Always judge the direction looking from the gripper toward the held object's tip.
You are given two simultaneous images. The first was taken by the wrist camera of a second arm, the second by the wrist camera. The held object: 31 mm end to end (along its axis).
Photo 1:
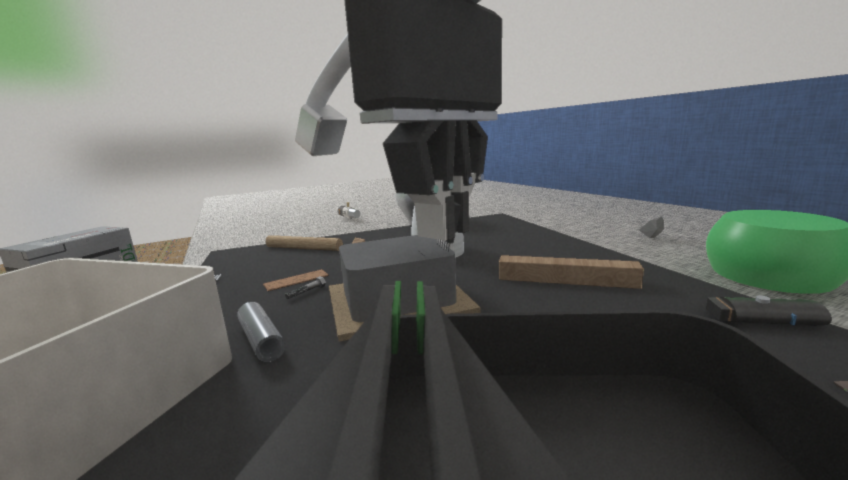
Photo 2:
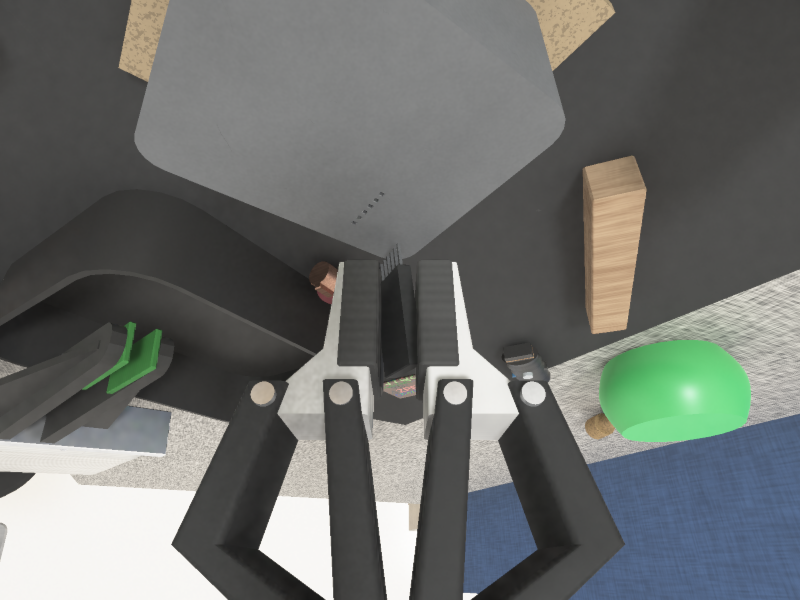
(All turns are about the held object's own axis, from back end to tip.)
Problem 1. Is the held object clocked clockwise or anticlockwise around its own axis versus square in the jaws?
Clockwise
